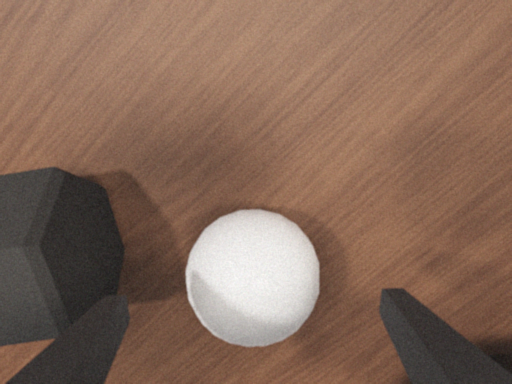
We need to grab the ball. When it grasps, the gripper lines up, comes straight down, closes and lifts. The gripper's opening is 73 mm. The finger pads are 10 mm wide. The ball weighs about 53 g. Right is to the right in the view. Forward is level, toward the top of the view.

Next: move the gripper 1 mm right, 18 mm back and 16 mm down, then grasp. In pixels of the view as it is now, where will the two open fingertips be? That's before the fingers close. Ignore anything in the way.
(151, 320) and (361, 314)

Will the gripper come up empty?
Yes

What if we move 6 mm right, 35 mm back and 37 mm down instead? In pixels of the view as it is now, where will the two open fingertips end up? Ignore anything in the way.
(181, 319) and (353, 315)

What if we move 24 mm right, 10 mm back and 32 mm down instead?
(220, 274) and (408, 269)
